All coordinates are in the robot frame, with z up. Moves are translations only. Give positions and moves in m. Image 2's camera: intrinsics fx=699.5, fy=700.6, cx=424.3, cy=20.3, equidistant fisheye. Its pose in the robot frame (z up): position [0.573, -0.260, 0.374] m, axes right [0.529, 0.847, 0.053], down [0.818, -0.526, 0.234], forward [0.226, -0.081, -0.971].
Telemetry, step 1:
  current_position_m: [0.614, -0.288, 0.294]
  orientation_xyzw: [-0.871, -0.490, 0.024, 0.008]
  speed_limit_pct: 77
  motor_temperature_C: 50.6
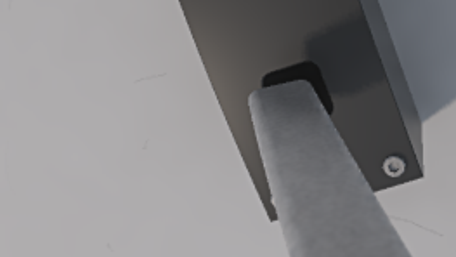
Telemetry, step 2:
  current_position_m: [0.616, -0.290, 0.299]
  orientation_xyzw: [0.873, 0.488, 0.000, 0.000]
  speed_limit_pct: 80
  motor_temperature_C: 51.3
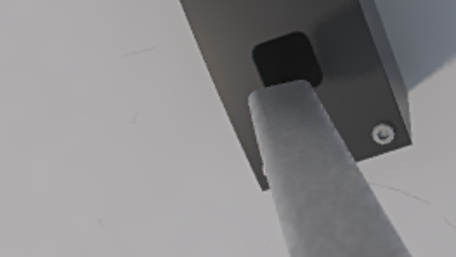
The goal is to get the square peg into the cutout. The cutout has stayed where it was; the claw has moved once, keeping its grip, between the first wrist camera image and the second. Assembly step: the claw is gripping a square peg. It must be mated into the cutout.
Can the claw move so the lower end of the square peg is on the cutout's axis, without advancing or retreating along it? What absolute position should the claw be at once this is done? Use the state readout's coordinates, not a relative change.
[0.611, -0.289, 0.299]

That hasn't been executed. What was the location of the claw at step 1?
[0.614, -0.288, 0.294]

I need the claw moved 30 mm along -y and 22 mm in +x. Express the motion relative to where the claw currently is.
[0.022, -0.030, 0.000]
